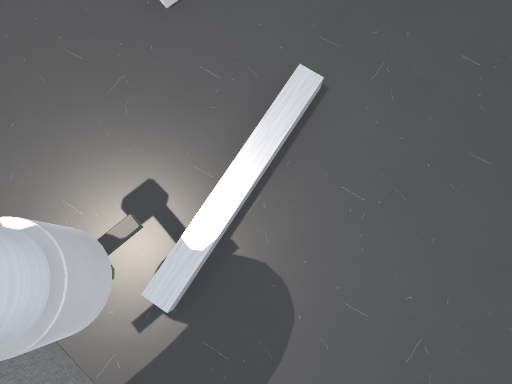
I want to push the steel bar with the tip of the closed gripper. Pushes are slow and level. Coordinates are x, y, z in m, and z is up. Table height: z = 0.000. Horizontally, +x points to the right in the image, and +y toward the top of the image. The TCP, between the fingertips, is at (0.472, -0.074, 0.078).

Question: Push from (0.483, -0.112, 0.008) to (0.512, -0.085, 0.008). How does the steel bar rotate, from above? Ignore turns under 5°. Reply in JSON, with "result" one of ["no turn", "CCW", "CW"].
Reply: {"result": "no turn"}
